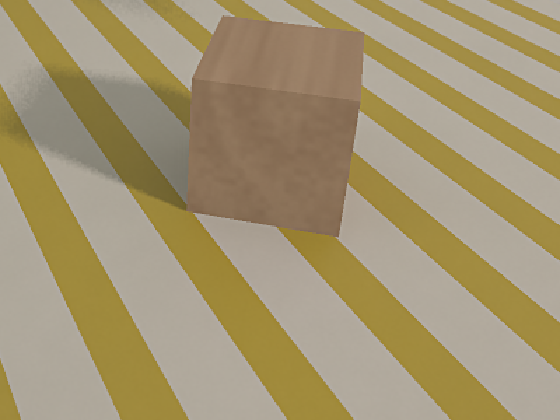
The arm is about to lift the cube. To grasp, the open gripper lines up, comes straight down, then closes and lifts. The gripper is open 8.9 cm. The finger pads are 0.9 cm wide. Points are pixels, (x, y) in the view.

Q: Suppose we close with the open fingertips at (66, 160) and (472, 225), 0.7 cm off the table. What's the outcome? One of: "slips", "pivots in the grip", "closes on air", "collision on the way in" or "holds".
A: holds
